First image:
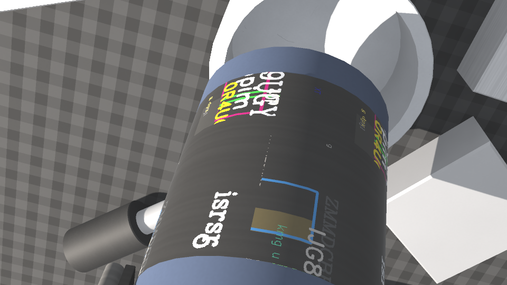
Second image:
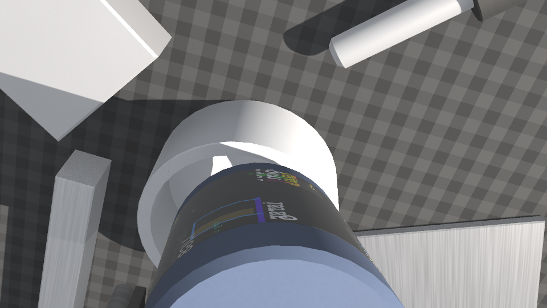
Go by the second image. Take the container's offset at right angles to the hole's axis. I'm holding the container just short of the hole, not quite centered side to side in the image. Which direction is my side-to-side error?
Rightward.

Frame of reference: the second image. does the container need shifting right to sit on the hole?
no

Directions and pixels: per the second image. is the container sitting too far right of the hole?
yes

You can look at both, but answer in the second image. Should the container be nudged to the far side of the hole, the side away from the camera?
Yes

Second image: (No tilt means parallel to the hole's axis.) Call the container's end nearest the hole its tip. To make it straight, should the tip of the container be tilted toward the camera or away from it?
The tip should be tilted 20.4° toward the camera.

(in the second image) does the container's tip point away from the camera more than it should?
yes

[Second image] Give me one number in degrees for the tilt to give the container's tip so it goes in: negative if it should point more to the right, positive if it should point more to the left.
-4.6°

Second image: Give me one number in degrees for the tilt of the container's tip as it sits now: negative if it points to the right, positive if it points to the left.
+4.6°
